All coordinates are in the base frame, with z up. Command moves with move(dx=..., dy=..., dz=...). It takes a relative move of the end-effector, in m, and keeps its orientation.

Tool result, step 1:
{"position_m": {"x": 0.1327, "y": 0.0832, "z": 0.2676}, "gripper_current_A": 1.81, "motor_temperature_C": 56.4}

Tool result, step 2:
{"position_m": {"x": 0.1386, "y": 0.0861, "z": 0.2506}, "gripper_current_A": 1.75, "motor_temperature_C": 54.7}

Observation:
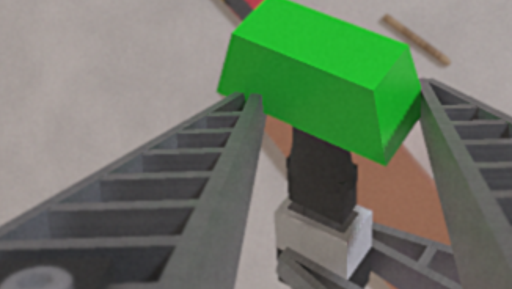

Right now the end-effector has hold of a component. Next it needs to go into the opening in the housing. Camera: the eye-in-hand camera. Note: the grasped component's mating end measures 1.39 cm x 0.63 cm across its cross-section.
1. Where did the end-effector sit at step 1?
{"x": 0.1327, "y": 0.0832, "z": 0.2676}
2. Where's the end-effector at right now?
{"x": 0.1386, "y": 0.0861, "z": 0.2506}
